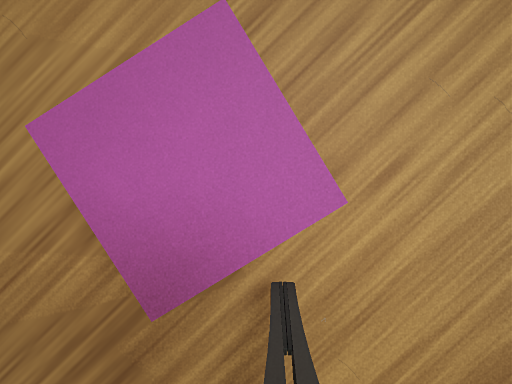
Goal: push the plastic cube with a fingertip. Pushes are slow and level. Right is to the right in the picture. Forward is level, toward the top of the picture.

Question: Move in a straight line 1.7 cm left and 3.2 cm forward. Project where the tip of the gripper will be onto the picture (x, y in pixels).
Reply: [241, 206]

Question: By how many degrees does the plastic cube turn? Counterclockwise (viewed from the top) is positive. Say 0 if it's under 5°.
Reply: 0
